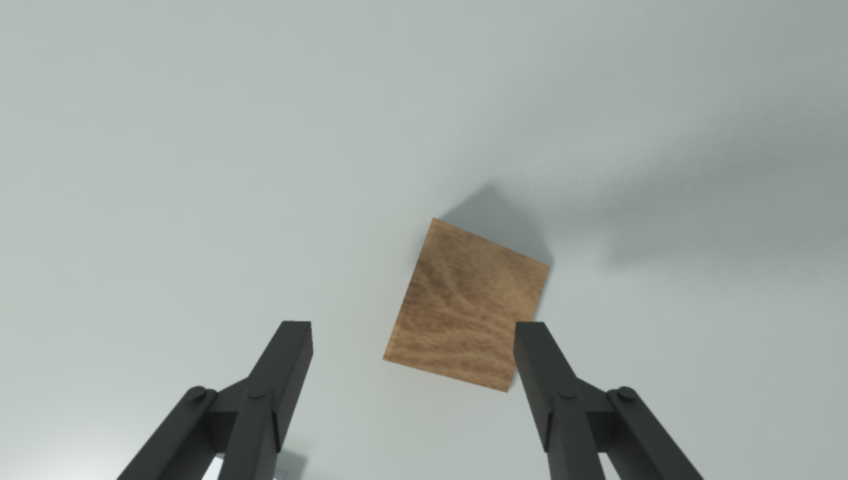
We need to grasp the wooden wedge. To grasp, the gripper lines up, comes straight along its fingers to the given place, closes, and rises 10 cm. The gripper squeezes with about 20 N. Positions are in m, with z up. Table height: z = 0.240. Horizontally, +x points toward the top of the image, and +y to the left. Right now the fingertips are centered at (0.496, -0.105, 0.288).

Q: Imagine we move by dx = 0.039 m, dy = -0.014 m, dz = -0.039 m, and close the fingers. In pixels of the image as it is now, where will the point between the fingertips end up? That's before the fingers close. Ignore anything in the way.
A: (448, 230)

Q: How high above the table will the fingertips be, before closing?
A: 0.009 m

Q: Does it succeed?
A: No

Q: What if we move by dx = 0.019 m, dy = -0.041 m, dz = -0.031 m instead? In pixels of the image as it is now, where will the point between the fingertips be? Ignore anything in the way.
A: (518, 278)

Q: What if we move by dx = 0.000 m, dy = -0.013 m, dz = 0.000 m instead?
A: (453, 338)
